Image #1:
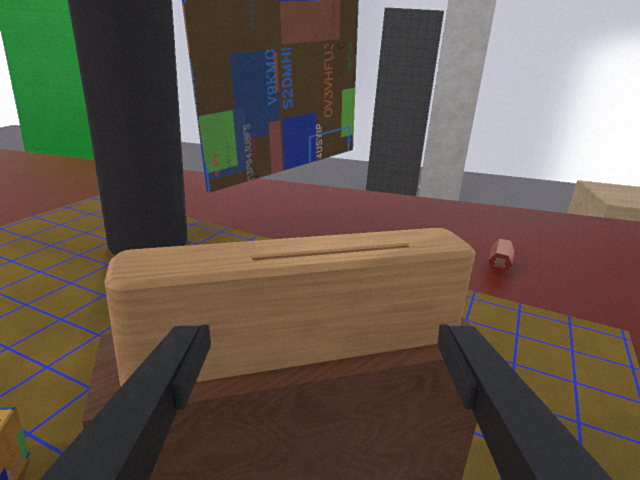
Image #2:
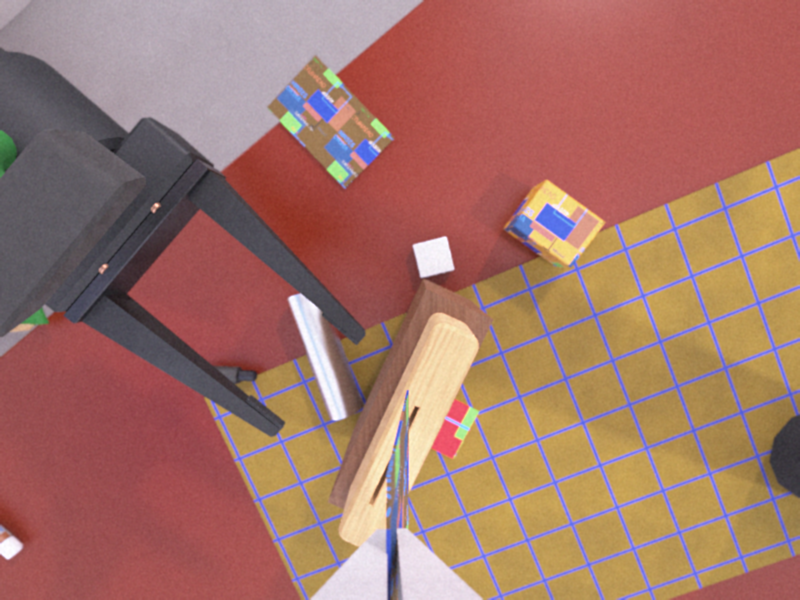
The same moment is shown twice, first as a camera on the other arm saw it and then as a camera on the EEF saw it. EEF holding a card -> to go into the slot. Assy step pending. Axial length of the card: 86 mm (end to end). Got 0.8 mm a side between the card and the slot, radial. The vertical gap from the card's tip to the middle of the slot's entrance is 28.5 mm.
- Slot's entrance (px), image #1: x=335, y=251
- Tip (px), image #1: x=288, y=168
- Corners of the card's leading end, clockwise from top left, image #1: x=211, y=191, x=348, y=150, x=350, y=151, x=213, y=192
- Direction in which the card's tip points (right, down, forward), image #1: [0.00, 0.88, 0.48]
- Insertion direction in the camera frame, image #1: [-0.06, 0.92, 0.40]
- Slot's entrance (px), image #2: x=393, y=457
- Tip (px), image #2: x=407, y=454
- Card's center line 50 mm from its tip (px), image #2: x=399, y=515
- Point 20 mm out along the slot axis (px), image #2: x=391, y=478
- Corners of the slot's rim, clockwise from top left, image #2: x=414, y=406, x=419, y=408, x=372, y=506, x=368, y=504
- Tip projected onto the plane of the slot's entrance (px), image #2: x=408, y=426
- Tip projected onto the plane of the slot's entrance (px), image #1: x=285, y=254

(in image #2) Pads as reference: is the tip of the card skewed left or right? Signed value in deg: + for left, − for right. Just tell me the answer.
-6

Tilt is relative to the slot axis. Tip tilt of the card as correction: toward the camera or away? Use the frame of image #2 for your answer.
As correction, the tip should be tilted 6° toward the camera.

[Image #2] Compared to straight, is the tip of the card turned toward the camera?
No

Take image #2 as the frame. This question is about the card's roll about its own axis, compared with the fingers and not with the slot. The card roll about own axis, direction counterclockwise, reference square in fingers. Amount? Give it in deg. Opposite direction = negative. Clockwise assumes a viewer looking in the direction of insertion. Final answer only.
0

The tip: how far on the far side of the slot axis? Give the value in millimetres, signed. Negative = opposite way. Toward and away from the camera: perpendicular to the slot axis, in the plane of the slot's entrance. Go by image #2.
-16

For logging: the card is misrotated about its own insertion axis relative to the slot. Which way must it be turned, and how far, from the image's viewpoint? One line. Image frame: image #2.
clockwise 25 degrees

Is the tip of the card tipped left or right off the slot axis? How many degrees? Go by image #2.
Right, 2 degrees

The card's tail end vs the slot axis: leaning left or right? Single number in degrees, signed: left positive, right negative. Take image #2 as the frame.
2
